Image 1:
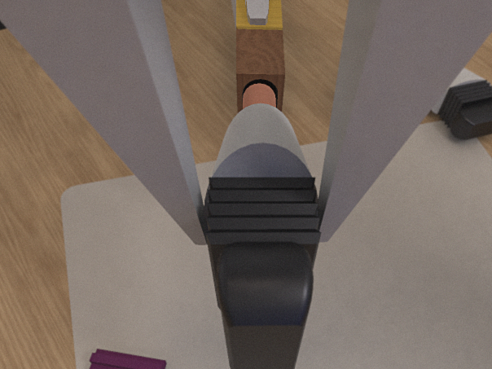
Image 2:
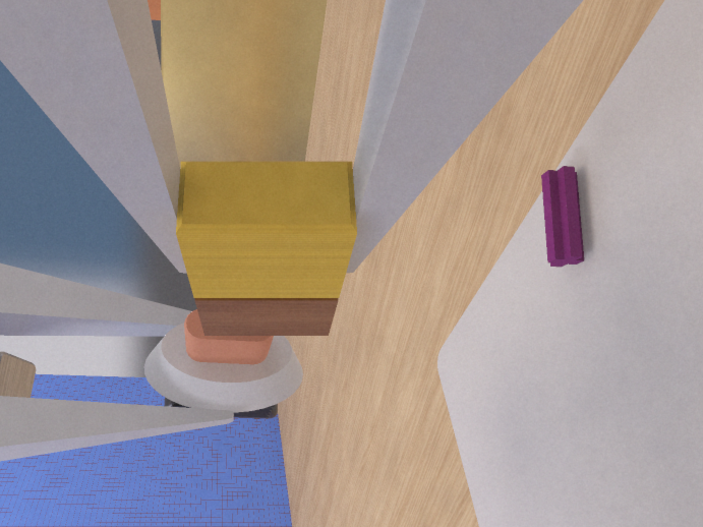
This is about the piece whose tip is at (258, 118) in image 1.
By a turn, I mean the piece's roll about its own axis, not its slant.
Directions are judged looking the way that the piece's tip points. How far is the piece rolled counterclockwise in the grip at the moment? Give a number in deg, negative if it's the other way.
-2
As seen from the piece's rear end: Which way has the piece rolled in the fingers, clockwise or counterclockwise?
clockwise
